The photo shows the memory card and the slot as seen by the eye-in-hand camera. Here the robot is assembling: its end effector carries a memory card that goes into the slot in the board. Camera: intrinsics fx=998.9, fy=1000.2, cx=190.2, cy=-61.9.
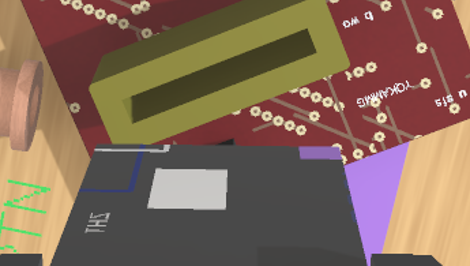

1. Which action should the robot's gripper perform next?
Twist the memory card 22° counterclockwise, as seen from its tail end. Then slide it straight in.
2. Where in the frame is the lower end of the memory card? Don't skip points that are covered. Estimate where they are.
(217, 154)
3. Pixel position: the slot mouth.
(218, 76)
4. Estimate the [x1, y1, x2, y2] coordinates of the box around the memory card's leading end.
[97, 142, 339, 166]
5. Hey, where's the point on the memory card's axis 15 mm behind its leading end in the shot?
(212, 223)
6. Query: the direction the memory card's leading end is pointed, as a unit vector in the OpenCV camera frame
[0.05, -0.18, 0.98]
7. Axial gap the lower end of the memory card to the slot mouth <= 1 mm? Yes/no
No
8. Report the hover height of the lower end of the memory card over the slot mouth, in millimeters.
28
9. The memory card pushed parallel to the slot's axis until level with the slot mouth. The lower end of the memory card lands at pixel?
(217, 74)
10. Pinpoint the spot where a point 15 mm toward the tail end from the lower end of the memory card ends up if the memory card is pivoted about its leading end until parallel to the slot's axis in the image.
(217, 219)
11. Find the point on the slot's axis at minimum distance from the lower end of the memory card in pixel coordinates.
(218, 157)
